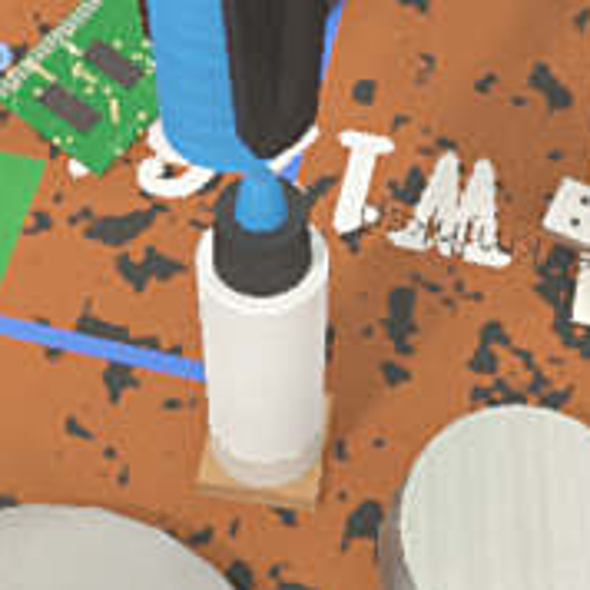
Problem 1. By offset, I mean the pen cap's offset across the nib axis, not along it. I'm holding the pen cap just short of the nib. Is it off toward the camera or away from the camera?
It's off toward the camera.
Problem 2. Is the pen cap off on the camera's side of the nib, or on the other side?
the camera's side
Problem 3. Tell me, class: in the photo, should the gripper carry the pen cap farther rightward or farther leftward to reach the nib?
It should carry it farther rightward.
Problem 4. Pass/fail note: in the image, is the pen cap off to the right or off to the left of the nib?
Off to the left
